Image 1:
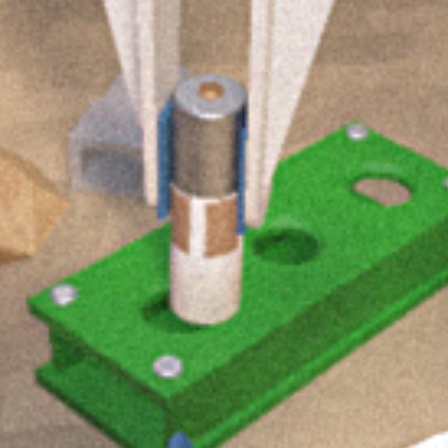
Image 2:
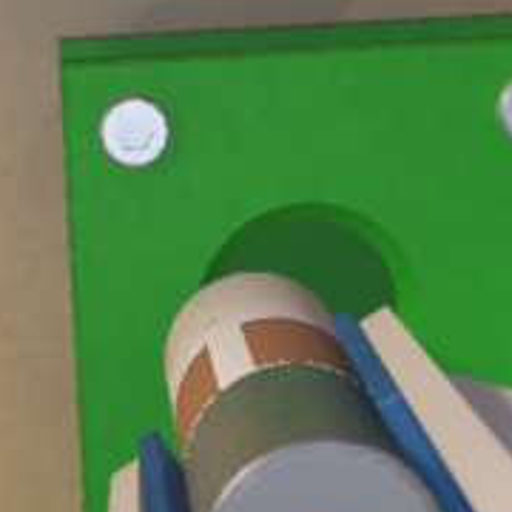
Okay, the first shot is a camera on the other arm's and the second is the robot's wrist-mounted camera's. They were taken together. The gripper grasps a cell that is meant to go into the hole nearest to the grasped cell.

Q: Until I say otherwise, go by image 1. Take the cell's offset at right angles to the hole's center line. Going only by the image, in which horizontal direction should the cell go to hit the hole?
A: Leftward
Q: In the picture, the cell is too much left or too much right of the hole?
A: Too much right
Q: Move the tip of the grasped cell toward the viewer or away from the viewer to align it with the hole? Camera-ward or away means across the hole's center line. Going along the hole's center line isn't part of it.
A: away
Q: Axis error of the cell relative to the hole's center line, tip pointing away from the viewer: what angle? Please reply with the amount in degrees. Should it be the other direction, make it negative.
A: 0.9
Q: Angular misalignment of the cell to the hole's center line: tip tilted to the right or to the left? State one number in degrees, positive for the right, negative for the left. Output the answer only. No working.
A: -0.6
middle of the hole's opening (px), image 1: (178, 305)
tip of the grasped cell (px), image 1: (205, 302)
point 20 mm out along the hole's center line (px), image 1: (178, 227)
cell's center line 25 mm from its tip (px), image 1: (207, 204)
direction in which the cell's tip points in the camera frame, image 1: [-0.07, 0.75, 0.66]
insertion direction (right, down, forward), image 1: [-0.06, 0.76, 0.65]
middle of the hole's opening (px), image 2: (308, 314)
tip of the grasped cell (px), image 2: (252, 358)
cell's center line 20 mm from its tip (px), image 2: (276, 422)
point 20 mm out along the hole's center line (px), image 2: (344, 373)
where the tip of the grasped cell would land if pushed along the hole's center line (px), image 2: (250, 352)
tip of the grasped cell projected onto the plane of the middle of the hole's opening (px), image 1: (204, 309)
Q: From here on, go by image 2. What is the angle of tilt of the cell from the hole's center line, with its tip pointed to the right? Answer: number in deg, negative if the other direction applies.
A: 1.1
